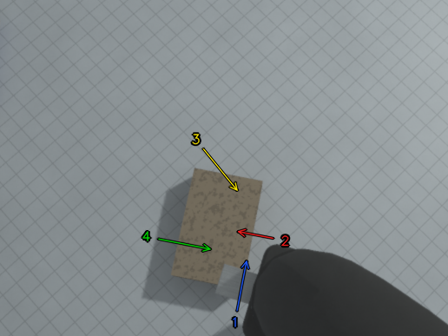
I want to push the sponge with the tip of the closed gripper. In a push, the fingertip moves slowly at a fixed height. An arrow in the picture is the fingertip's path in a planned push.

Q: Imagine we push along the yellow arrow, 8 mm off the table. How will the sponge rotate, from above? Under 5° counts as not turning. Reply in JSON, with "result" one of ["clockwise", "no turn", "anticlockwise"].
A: {"result": "clockwise"}
